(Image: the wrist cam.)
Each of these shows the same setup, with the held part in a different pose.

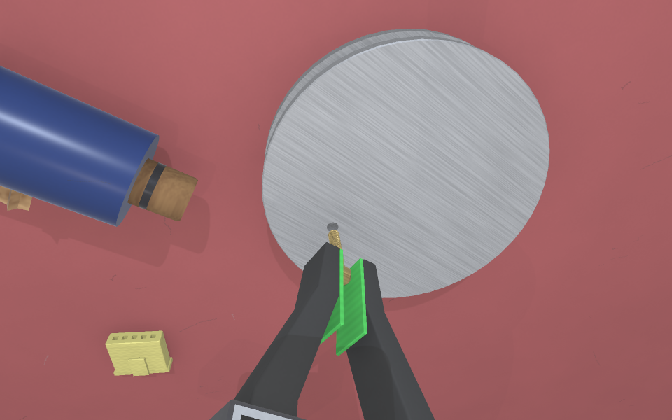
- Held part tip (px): (333, 233)
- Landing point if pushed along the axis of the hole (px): (332, 227)

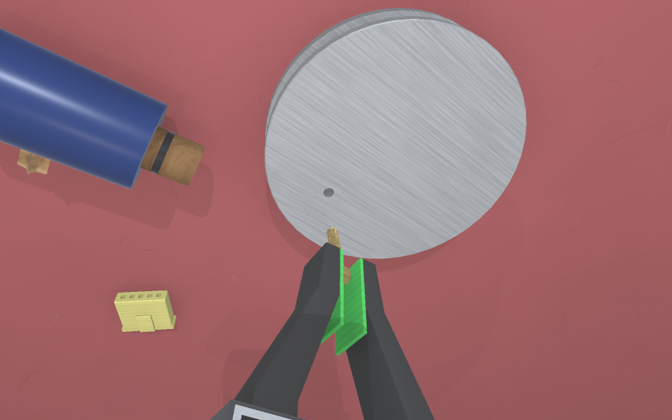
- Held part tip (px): (332, 231)
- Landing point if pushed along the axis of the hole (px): (325, 195)

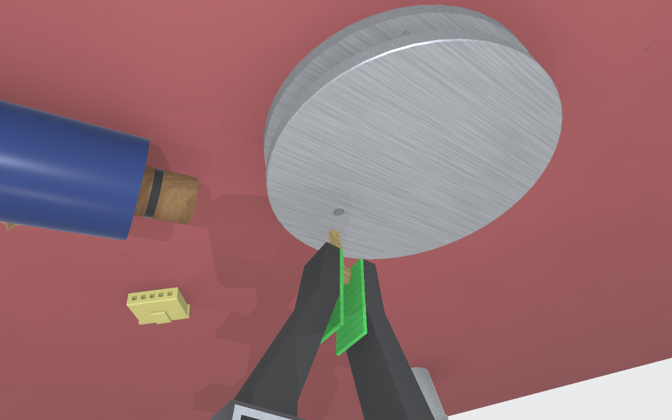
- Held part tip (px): (333, 233)
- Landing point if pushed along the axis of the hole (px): (330, 215)

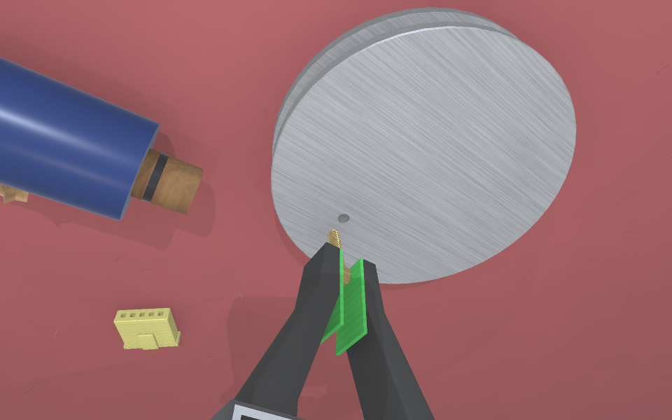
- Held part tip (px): (333, 233)
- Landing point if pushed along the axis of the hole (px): (333, 230)

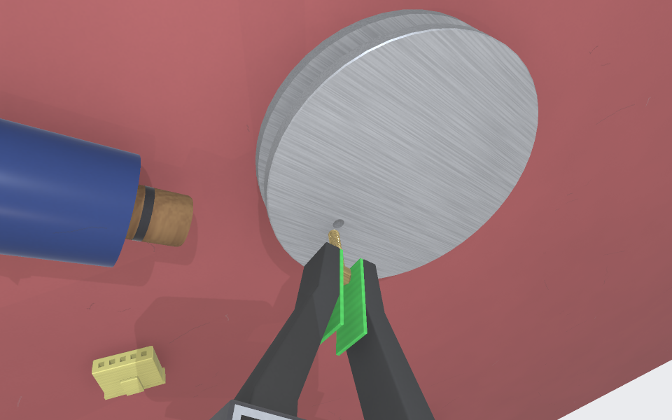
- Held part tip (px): (333, 233)
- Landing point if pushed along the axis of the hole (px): (332, 231)

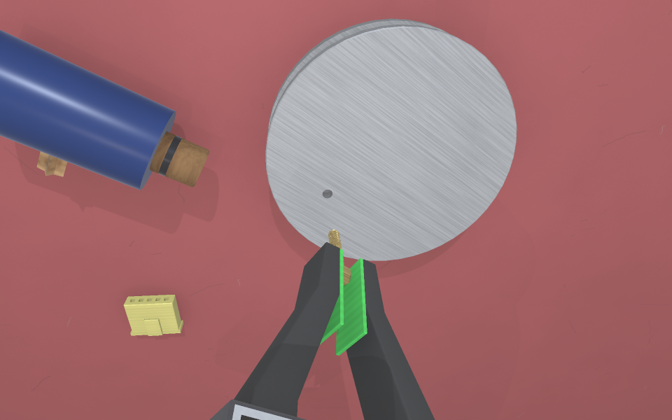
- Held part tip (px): (333, 233)
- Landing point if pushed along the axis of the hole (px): (327, 193)

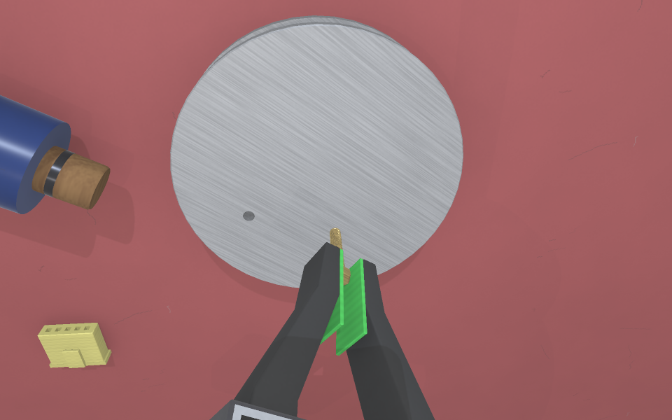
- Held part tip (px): (335, 232)
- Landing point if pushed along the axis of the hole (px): (332, 218)

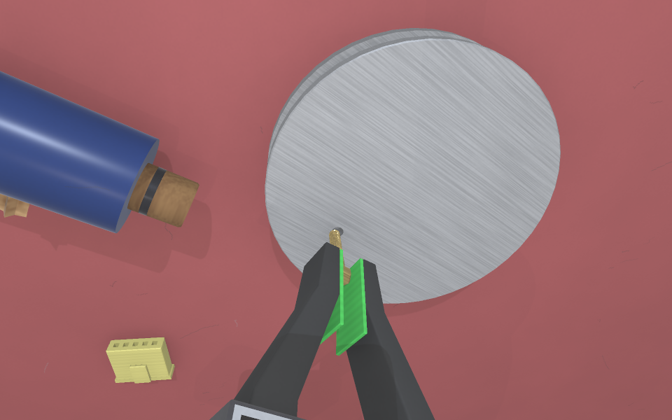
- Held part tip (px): (334, 234)
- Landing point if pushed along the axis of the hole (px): (334, 233)
